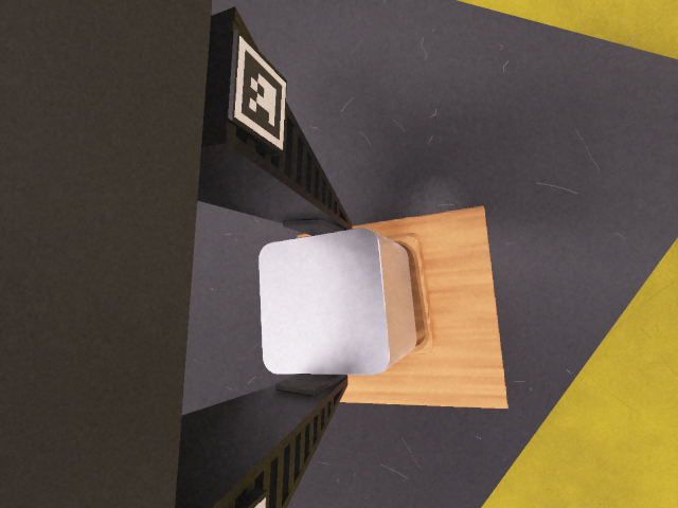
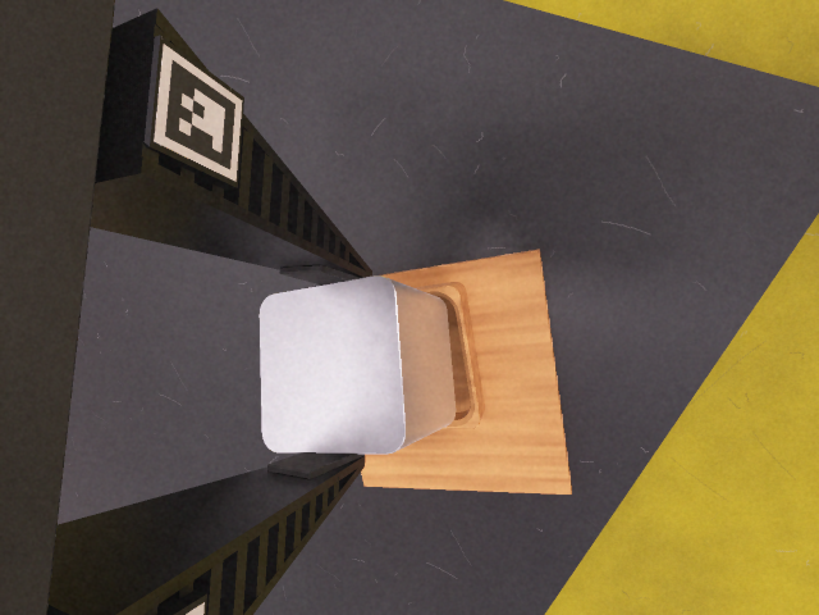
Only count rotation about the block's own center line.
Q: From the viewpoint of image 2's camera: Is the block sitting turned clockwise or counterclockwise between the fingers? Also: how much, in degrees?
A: Counterclockwise, 6.6°
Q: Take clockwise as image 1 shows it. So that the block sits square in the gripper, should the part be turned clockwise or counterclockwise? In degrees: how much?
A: Clockwise, 6.6°
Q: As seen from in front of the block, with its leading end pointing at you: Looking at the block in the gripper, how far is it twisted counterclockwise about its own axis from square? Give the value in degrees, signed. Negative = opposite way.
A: -6.6
